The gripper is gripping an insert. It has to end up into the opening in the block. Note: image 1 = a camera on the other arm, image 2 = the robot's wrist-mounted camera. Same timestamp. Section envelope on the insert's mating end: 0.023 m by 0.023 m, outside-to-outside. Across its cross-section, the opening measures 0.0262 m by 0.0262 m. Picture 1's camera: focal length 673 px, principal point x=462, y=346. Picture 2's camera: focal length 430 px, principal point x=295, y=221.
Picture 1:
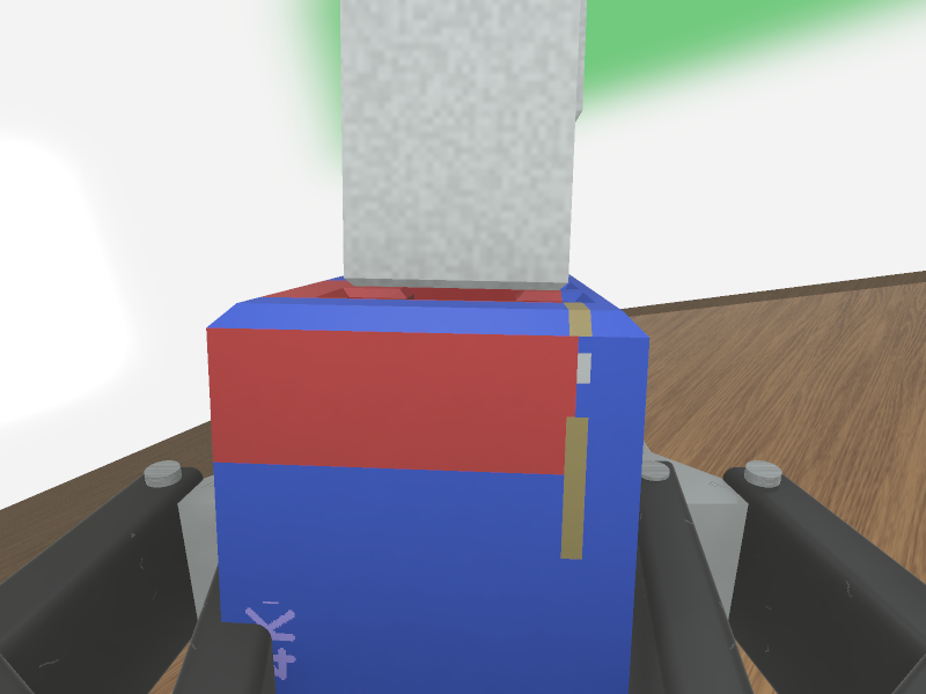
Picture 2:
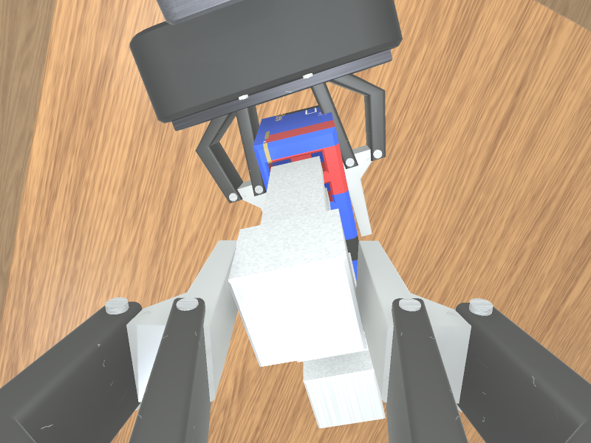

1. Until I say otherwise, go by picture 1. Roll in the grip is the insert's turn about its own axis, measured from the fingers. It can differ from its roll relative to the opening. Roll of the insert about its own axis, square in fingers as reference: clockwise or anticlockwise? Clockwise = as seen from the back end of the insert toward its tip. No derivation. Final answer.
anticlockwise
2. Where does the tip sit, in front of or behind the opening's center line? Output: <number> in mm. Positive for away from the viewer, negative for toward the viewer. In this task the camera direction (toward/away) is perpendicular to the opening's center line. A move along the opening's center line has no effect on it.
-1
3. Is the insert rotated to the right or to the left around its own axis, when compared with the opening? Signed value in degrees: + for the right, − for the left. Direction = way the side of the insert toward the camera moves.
0
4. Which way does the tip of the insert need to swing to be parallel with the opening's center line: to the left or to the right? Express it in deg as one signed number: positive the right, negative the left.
0
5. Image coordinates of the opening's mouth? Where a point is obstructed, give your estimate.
x=462, y=288
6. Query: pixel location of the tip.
x=462, y=281
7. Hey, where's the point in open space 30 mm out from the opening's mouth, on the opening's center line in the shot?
x=466, y=22
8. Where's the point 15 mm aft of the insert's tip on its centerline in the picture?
x=464, y=150
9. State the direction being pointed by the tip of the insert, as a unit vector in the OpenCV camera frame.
[-0.02, 0.99, 0.17]
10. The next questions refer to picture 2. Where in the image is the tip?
x=300, y=183
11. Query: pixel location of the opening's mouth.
x=301, y=183
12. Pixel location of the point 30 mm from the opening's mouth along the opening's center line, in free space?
x=301, y=210
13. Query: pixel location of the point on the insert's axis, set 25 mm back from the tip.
x=300, y=205
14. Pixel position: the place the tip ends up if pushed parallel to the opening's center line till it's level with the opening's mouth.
x=300, y=182
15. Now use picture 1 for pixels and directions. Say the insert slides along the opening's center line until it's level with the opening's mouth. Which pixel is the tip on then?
x=462, y=289
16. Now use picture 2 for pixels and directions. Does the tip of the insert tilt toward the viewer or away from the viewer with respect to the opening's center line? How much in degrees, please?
0 deg
